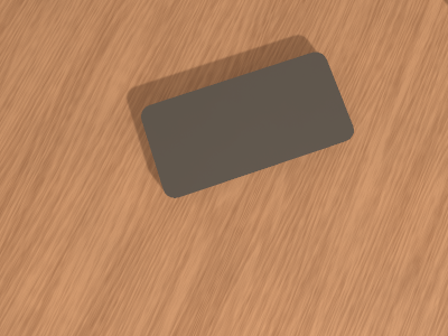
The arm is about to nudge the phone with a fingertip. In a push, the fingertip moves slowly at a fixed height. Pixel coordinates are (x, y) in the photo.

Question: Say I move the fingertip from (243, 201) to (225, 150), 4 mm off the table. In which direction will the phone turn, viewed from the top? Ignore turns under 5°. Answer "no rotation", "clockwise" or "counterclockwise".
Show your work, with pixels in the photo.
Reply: In the photo, it goes mostly up.
The center of mass is at (246, 123).
The push's line passes left of the center of mass.
Pushing up, left of the center of mass, turns it clockwise.
Answer: clockwise
